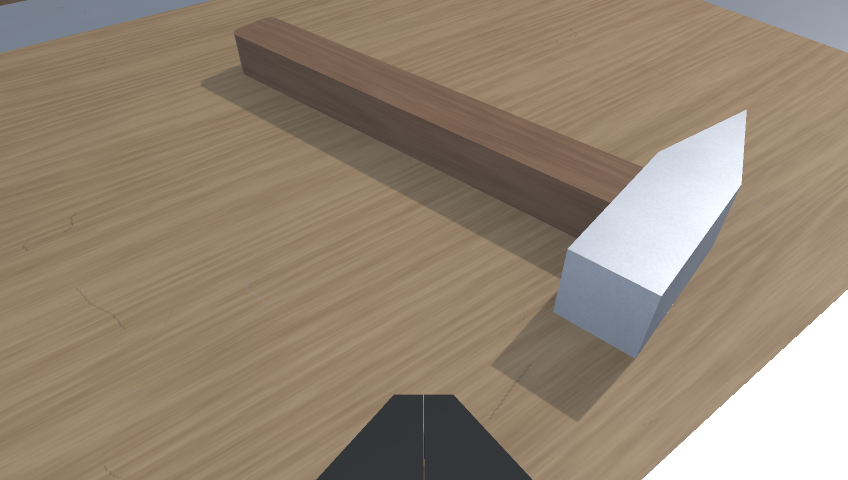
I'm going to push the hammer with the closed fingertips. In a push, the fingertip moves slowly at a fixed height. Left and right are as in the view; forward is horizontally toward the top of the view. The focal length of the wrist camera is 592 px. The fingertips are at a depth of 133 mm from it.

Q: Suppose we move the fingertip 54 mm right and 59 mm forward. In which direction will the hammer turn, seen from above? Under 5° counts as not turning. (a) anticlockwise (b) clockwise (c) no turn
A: c
